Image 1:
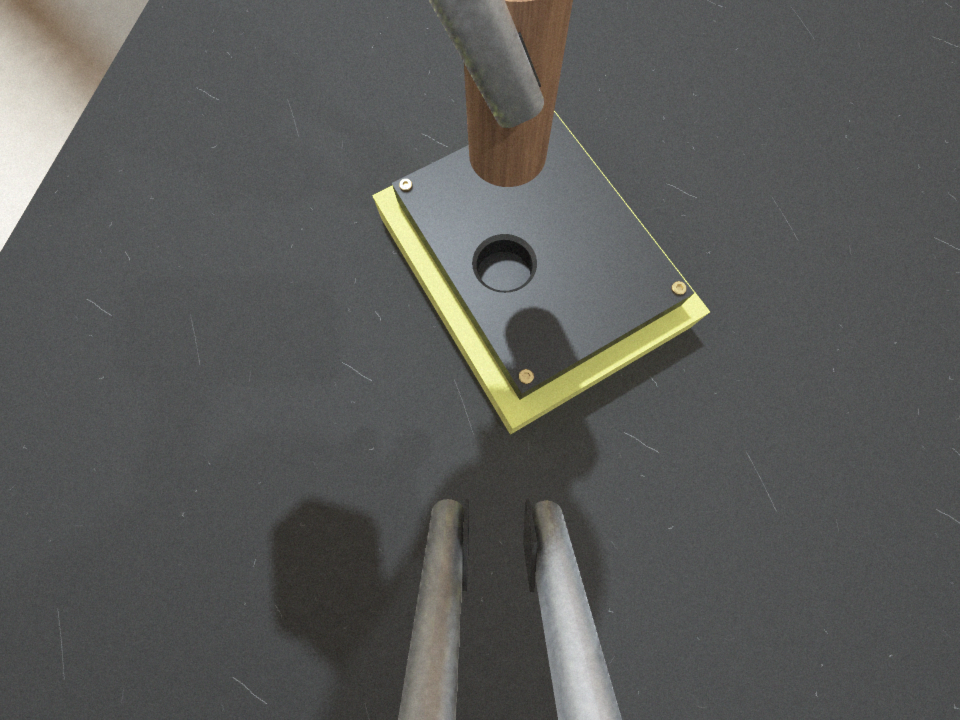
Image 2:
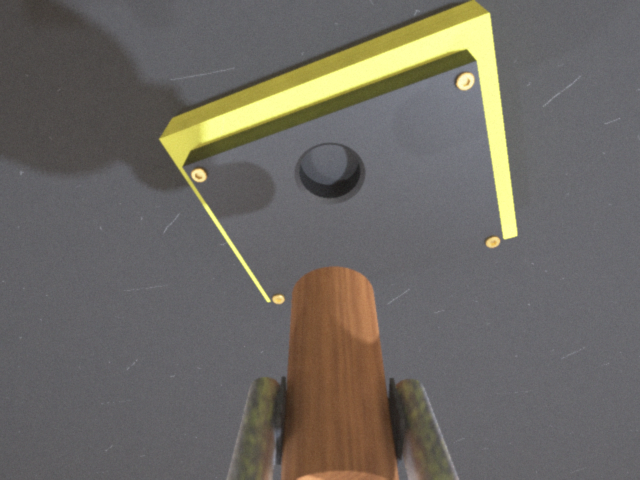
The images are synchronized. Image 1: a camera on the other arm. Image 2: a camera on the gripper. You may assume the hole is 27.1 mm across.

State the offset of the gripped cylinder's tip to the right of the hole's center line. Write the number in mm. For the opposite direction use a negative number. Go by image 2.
0.1

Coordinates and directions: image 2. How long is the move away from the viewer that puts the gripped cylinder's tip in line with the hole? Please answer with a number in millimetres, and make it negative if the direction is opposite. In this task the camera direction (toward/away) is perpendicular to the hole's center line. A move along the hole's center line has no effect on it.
1.7

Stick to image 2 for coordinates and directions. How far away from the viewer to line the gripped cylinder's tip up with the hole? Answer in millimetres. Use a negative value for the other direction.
1.7

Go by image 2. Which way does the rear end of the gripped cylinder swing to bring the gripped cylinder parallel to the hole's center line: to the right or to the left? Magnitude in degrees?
Left, 1°

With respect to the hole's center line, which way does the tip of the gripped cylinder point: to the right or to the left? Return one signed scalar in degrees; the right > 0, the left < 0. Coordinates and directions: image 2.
-1
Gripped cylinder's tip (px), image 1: (507, 154)
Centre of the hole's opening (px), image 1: (504, 262)
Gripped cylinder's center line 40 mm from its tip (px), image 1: (514, 36)
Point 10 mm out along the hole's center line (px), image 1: (505, 252)
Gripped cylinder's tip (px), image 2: (332, 296)
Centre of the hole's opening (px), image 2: (329, 175)
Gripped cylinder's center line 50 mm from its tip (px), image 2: (338, 462)
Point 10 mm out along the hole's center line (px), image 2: (330, 187)
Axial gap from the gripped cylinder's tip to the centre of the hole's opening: 74.5 mm
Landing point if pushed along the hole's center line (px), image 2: (330, 171)
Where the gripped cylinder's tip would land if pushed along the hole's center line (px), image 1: (501, 263)
